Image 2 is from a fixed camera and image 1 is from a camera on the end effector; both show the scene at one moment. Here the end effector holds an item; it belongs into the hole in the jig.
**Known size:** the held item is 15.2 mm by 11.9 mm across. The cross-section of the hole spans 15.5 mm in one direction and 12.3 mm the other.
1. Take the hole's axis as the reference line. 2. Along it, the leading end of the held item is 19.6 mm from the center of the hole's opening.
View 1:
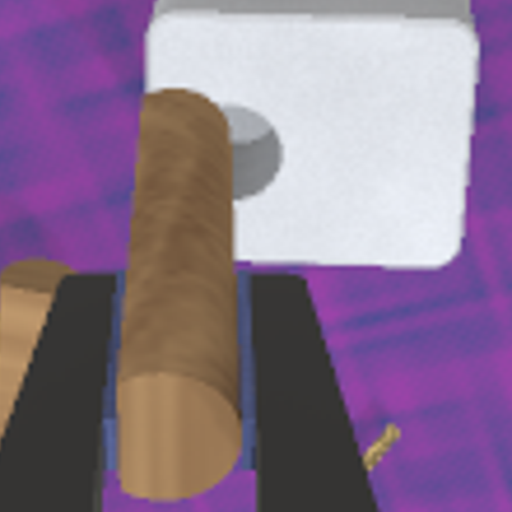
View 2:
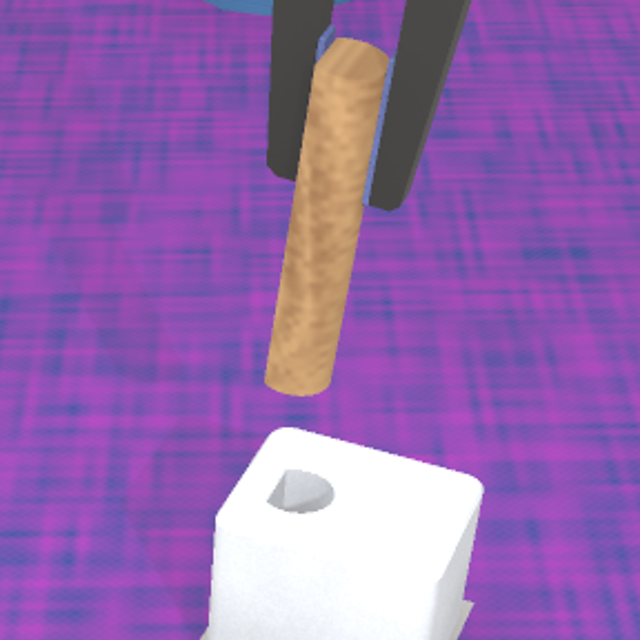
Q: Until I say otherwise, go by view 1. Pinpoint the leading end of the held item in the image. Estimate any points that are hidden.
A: (175, 139)

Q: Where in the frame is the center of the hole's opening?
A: (229, 154)

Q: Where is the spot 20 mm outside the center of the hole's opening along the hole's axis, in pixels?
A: (221, 215)

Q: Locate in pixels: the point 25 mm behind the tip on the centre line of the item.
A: (171, 229)

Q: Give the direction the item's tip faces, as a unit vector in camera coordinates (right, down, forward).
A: [0.00, -0.49, 0.87]

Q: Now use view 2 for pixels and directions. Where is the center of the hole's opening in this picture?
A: (297, 489)

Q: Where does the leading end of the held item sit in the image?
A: (294, 373)

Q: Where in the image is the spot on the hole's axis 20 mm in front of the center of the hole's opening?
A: (306, 406)

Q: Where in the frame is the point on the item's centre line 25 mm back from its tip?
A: (312, 265)

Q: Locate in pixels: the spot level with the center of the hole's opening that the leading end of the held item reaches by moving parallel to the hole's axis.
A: (286, 454)

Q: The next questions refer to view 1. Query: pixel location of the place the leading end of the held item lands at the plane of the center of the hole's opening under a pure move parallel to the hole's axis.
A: (186, 84)

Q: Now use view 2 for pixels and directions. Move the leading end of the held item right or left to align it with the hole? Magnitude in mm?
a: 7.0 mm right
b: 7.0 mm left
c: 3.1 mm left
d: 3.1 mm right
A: d

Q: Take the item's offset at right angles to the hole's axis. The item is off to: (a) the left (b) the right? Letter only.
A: a

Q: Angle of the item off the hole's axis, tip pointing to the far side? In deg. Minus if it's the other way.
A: 2

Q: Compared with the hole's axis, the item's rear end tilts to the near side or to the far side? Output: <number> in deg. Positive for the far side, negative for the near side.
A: -2

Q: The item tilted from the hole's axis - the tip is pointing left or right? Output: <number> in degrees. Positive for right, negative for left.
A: -4

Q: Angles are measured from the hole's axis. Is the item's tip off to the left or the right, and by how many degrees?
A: The left, 4°

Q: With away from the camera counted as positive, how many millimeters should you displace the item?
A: -12.4 mm

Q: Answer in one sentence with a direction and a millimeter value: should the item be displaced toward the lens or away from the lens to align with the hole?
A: It should be displaced 12.4 mm toward the lens.

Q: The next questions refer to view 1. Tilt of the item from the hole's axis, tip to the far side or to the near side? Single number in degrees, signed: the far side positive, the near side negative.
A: -1
